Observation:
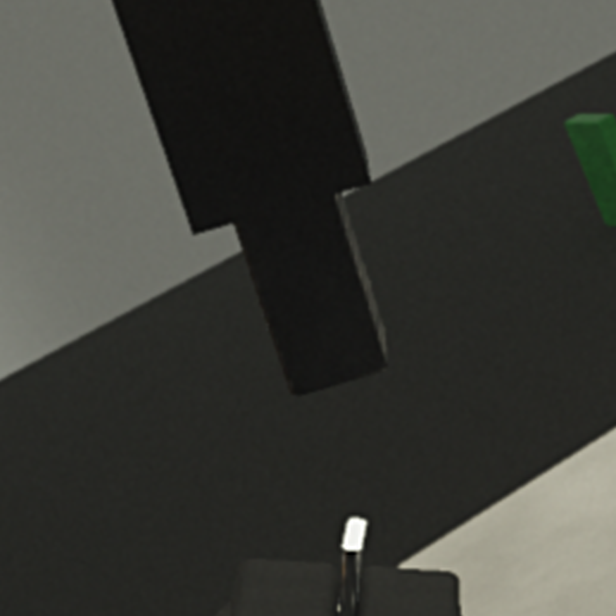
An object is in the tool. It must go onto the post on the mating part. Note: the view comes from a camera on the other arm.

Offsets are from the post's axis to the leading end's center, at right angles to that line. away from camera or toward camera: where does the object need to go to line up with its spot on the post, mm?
away from camera, 2.9 mm

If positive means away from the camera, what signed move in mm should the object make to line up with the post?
+2.9 mm

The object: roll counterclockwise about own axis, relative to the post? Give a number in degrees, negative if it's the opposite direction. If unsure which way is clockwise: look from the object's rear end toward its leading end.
6

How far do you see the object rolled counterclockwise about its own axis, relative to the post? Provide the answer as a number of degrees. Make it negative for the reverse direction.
6

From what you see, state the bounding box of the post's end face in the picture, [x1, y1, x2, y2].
[344, 520, 364, 549]

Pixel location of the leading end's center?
[340, 362]

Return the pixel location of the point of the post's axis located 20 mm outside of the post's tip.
[377, 268]

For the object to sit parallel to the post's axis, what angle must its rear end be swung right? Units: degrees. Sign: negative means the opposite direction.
22

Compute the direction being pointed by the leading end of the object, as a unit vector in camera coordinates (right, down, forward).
[0.26, 0.91, 0.31]

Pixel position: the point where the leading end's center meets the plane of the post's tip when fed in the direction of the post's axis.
[325, 550]

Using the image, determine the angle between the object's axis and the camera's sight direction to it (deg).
74 deg

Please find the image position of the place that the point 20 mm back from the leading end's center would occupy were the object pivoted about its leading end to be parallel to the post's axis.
[364, 64]

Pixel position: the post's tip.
[354, 534]

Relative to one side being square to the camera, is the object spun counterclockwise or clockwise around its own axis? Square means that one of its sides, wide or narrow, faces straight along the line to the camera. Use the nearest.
clockwise

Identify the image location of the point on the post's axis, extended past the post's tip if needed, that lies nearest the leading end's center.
[370, 351]

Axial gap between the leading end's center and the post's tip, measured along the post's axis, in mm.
14.0 mm

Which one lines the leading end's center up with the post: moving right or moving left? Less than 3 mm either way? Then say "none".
none

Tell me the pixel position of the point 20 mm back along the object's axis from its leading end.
[246, 73]
